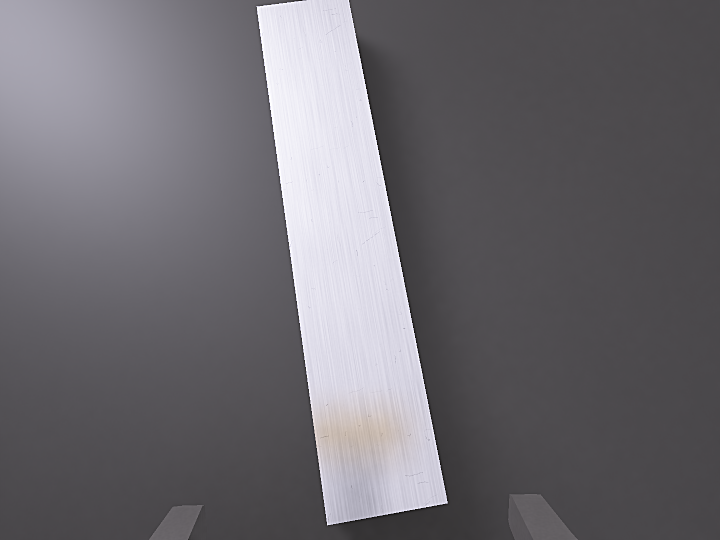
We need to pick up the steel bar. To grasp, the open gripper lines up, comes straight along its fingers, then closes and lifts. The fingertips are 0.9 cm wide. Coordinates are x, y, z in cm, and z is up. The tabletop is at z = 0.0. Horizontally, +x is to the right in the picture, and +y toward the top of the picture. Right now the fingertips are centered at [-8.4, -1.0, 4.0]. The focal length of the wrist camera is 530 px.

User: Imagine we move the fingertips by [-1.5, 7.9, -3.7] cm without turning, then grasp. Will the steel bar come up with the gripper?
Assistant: Yes

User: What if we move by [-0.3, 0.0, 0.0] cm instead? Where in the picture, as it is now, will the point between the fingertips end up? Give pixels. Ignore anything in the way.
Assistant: [343, 512]

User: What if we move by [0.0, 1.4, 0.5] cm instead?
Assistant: [358, 449]

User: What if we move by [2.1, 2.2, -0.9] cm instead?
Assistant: [434, 418]
